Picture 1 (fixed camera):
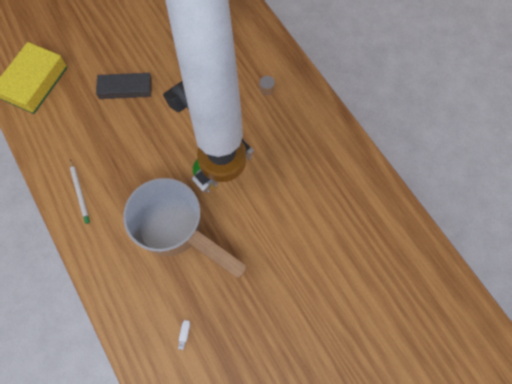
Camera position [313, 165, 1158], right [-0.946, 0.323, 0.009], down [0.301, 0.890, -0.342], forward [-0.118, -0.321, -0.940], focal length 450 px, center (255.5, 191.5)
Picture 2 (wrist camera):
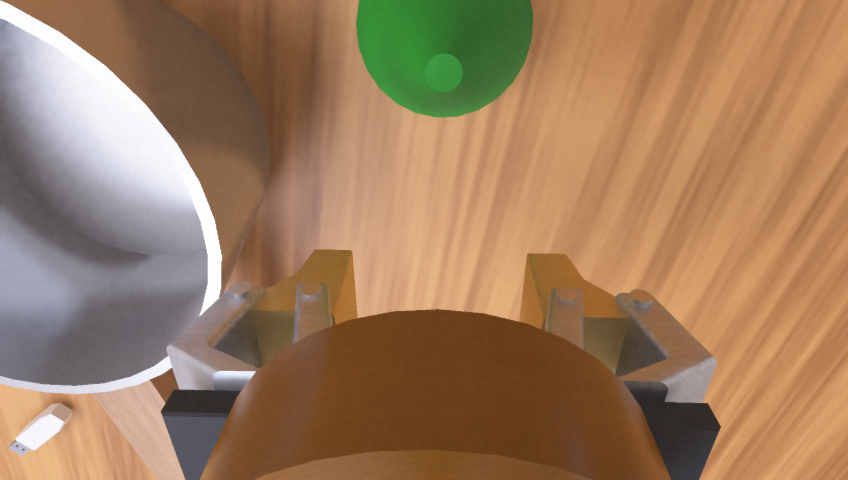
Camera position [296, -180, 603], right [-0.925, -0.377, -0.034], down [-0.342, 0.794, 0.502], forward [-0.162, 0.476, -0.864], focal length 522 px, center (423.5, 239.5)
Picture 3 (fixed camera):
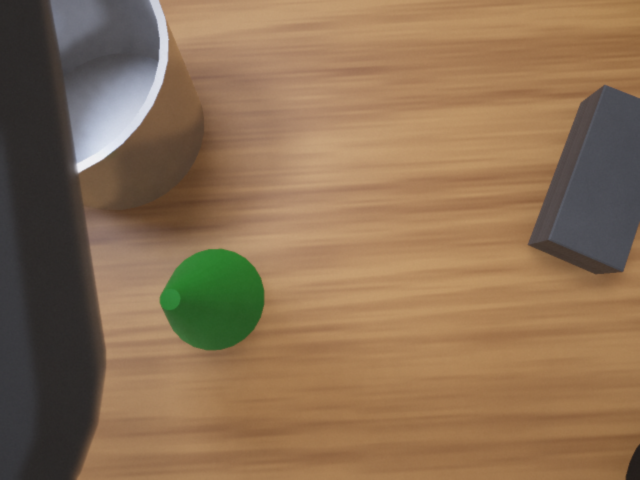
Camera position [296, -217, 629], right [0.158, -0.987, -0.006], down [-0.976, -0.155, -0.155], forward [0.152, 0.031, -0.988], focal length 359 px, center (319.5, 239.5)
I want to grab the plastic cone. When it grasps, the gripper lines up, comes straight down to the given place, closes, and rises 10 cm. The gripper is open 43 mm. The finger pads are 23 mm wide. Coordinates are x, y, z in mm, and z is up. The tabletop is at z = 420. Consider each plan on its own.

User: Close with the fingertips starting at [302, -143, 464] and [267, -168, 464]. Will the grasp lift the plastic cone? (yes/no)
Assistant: yes

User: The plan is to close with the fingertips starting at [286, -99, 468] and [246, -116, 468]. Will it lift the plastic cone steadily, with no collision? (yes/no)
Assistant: no

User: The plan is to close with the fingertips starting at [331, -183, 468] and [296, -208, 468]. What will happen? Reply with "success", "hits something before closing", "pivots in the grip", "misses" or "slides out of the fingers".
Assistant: misses

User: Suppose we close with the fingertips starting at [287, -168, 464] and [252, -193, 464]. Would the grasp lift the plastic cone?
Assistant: No.
